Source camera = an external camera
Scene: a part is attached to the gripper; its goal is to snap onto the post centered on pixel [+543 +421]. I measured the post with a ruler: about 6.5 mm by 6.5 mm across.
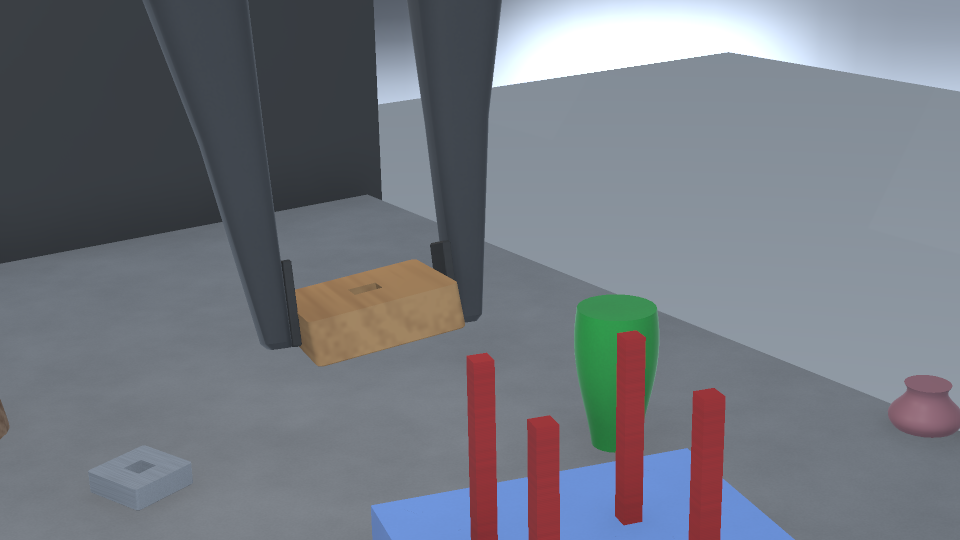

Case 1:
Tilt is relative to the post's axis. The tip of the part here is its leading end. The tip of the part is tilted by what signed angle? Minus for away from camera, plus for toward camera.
+5°
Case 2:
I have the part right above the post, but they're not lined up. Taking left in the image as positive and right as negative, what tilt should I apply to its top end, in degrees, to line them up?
-9°
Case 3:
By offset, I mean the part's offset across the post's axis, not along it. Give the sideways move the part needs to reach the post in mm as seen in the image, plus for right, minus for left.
+42.4 mm
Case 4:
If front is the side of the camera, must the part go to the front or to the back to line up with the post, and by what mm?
To the back, 8.9 mm.
